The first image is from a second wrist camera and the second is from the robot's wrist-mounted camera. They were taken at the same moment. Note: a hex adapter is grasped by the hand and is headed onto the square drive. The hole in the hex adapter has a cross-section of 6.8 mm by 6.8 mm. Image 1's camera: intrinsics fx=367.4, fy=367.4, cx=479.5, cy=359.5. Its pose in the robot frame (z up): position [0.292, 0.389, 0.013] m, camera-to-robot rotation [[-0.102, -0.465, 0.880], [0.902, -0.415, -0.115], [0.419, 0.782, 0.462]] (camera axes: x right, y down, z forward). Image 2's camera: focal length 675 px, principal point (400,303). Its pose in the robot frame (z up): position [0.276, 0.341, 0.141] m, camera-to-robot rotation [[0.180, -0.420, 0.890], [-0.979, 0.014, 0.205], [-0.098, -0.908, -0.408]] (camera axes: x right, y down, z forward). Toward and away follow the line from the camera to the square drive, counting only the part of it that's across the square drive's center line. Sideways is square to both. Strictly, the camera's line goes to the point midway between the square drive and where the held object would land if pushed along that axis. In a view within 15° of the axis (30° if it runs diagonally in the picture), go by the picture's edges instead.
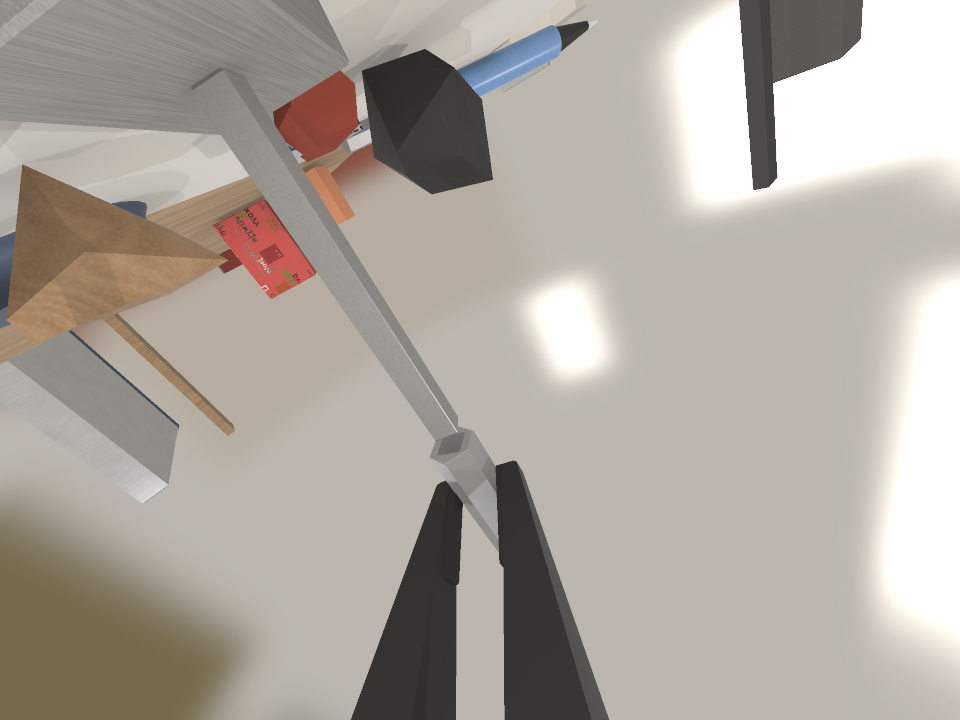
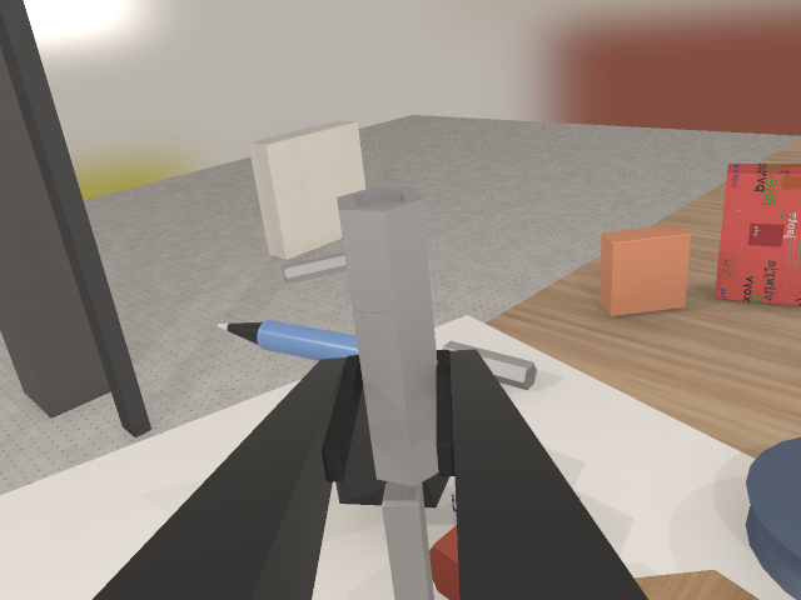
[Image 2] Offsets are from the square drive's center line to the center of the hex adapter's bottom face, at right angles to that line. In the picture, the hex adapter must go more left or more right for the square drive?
More left
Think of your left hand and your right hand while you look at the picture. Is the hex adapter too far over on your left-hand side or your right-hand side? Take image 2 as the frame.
It's too far over on the right-hand side.
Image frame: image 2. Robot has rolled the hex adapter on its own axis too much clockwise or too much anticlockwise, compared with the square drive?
anticlockwise
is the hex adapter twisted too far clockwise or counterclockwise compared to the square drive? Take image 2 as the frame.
counterclockwise
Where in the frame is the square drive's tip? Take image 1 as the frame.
(447,430)
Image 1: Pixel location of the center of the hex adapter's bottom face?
(451,443)
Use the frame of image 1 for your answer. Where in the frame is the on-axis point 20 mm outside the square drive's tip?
(481,480)
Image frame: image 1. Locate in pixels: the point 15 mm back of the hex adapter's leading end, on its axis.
(475,480)
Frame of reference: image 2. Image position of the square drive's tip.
(401,490)
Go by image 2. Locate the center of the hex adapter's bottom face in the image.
(409,462)
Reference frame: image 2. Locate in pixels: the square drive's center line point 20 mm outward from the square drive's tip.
(389,390)
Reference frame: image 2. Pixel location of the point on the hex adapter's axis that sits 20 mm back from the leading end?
(397,358)
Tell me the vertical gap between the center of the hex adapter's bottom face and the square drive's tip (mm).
5.2 mm
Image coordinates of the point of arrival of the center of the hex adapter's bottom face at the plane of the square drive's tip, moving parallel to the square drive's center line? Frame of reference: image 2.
(411,486)
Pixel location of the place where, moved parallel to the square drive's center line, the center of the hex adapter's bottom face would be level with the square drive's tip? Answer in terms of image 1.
(441,429)
